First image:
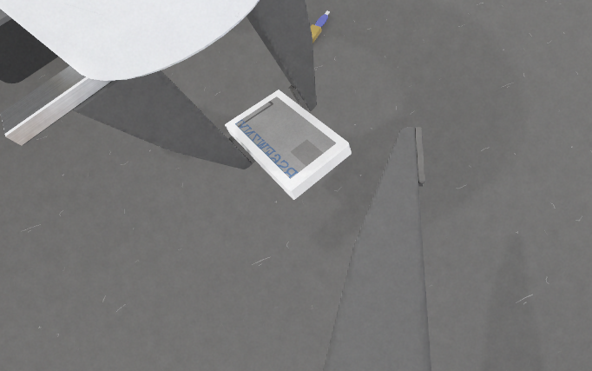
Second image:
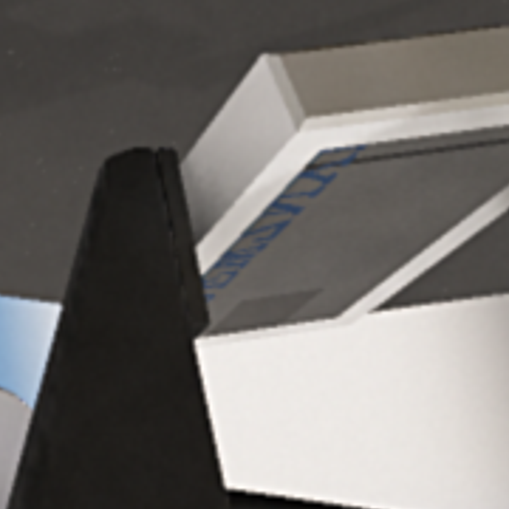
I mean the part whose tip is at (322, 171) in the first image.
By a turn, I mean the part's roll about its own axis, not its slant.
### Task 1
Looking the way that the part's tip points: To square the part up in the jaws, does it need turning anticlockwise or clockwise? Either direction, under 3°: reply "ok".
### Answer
clockwise

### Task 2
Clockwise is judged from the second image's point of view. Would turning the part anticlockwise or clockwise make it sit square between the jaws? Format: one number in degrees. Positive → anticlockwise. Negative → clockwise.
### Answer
-9

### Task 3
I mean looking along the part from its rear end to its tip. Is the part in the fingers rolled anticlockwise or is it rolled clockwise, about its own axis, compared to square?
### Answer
anticlockwise

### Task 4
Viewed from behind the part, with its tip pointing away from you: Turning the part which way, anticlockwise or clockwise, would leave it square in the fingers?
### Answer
clockwise
